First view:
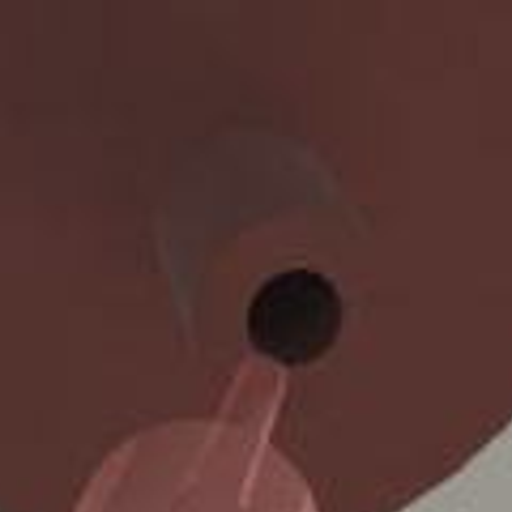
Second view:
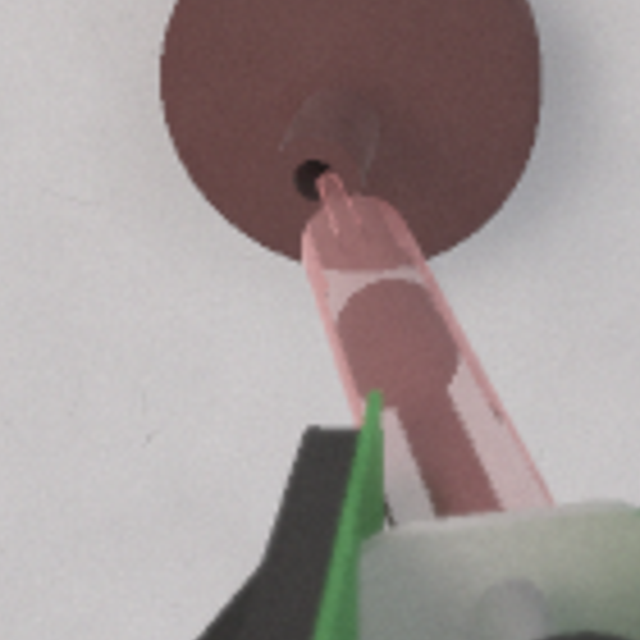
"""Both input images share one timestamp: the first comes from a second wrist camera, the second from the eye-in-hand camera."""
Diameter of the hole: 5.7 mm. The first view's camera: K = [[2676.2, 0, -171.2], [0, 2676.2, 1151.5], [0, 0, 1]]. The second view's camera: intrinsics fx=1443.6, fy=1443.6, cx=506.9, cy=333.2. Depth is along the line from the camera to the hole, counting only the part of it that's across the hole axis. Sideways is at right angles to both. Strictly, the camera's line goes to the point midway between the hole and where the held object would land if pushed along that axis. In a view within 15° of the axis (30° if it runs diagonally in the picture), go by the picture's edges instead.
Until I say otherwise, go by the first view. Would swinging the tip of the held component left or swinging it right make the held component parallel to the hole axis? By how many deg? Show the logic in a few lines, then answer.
Tip at (261, 378)
10 mm back along its center line: (237, 439)
If it were straight, that would be at (286, 433)
The difference has a component of 47.0 px left
At about 18.81 px/mm, that's 47.0 / 18.81 = 2.5 mm
Its back end leans asin(2.5 / 10) = 14° that way, so its tip points right
Answer: Left, 14°
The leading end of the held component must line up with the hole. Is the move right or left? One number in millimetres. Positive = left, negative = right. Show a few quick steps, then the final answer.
Tip at (261, 378), hole at (295, 318)
Gap along the axis ≈ 5.7 mm
Pushed straight in, it lands at (249, 350)
Its miss has a component of 55.7 px left
Scale that way ≈ 17.45 px/mm
Offset = 55.7 / 17.45 = 3.2 mm
Answer: -3.2
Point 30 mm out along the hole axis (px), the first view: (382, 485)
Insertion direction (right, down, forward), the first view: [0.00, -0.54, 0.84]
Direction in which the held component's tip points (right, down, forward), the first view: [0.26, -0.56, 0.79]
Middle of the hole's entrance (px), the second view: (315, 180)
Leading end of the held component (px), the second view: (328, 182)
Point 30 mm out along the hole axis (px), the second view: (276, 273)
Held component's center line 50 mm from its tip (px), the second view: (395, 339)
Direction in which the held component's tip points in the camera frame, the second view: [-0.24, -0.39, 0.89]
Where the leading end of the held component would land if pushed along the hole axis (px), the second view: (334, 167)
